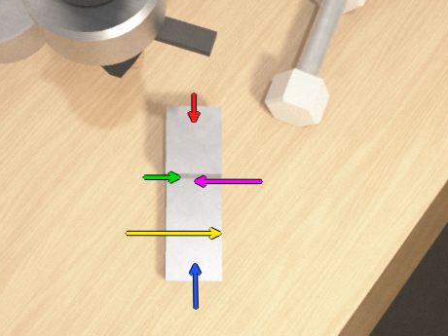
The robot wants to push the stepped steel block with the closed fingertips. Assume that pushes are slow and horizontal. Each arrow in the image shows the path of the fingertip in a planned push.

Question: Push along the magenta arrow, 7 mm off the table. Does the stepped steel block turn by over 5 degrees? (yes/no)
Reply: no
